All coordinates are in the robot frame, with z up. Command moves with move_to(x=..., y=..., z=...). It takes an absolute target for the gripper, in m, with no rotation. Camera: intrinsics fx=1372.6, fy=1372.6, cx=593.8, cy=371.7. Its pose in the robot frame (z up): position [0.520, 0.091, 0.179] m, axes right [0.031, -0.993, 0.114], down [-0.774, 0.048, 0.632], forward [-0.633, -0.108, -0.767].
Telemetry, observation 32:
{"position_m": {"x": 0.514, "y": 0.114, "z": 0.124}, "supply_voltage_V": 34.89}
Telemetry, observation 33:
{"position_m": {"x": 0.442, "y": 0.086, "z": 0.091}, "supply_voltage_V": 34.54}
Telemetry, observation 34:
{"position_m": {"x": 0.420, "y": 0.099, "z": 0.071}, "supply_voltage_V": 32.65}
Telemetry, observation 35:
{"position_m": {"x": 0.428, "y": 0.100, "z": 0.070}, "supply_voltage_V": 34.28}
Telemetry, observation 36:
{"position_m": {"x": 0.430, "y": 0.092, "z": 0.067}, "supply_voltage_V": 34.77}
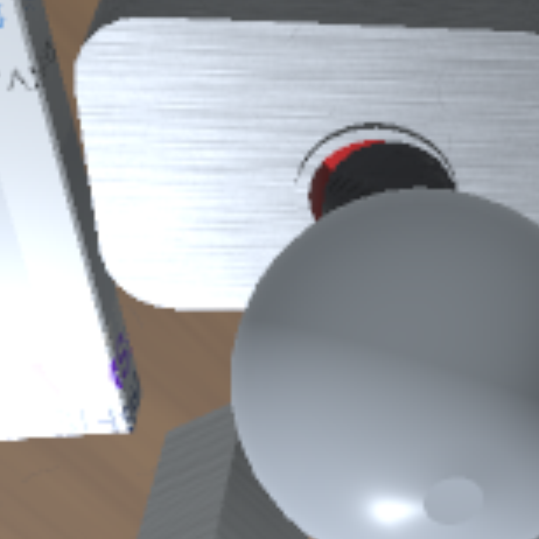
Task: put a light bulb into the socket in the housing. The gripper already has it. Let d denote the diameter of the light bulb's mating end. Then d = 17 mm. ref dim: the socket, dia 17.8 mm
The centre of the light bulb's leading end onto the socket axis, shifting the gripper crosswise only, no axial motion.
move_to(x=0.424, y=0.094, z=0.067)
